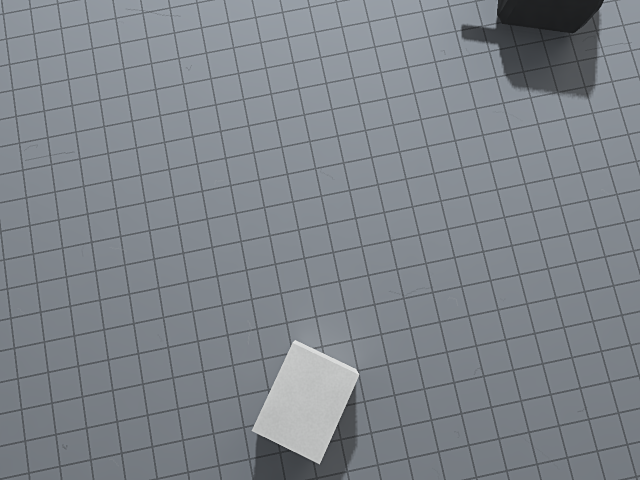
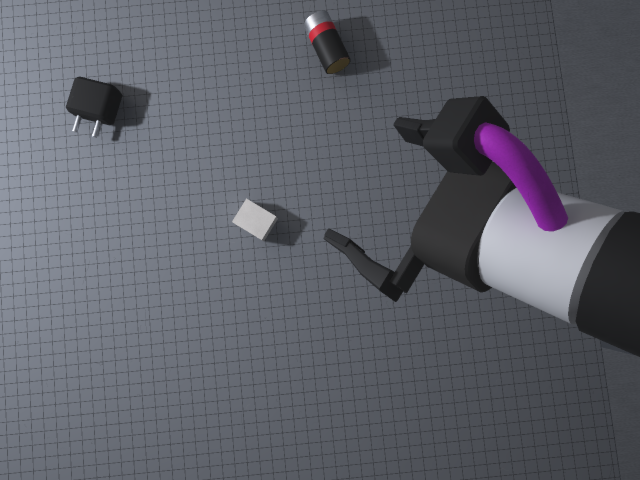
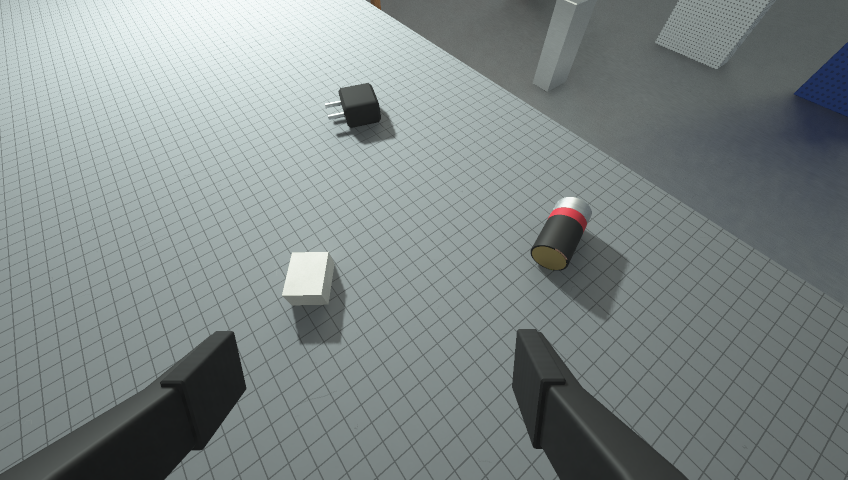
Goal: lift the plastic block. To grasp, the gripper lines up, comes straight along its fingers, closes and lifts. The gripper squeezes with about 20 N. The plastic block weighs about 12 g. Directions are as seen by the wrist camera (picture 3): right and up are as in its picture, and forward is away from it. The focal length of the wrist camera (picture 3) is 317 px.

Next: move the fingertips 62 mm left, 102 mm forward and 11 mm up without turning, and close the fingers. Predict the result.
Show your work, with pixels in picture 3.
Open fingertips: (236, 283) and (372, 282)
Their height above the table: 18 mm
Way in: clear.
The fingers overlap it by 6 mm from their tips.
Width at the pads: 24 mm
Once gripped, the pads press on it head-on.
Weight: about 12 g
Center of mass: (310, 278)
The pads can hold that.
Answer: It's held firmly, and lifts cleanly.

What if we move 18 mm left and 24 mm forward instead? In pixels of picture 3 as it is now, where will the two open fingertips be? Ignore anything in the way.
(230, 337) and (450, 335)

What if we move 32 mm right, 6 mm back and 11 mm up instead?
(334, 332) and (626, 330)
